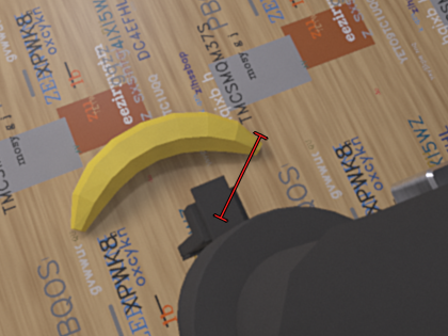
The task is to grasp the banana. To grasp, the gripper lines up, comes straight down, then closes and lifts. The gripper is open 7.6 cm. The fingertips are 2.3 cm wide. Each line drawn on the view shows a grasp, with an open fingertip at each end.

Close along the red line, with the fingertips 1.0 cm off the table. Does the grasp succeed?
No
